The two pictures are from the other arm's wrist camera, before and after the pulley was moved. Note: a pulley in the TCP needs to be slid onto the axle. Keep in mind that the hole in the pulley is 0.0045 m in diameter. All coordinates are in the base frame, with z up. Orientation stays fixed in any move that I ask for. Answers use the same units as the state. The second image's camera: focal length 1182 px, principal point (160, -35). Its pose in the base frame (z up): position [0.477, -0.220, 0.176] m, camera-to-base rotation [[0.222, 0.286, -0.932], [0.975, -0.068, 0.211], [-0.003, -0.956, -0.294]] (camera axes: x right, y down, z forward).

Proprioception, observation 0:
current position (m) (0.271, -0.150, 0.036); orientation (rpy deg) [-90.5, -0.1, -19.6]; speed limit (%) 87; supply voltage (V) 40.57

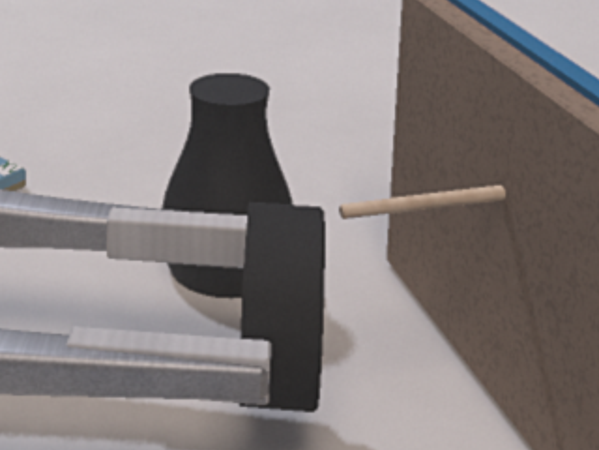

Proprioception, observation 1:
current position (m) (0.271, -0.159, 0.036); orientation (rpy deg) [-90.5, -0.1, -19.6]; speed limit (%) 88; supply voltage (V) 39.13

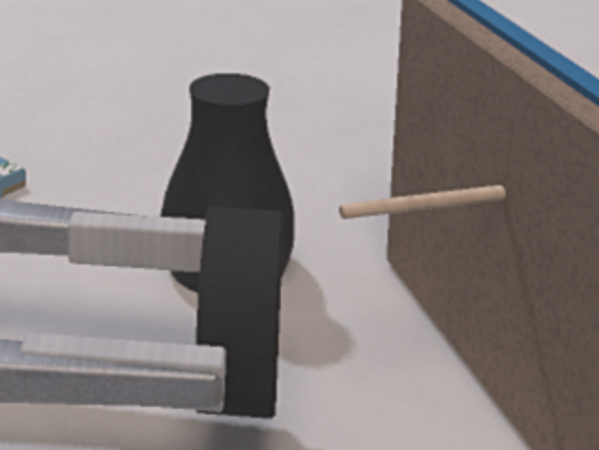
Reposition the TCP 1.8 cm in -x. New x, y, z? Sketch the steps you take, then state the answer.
Now at (0.271, -0.159, 0.036)
Move by (-0.018, 0.000, 0.000)
x: 0.271 - 0.018 = 0.253
y: -0.159 + 0.000 = -0.159
z: 0.036 + 0.000 = 0.036
Answer: (0.253, -0.159, 0.036)
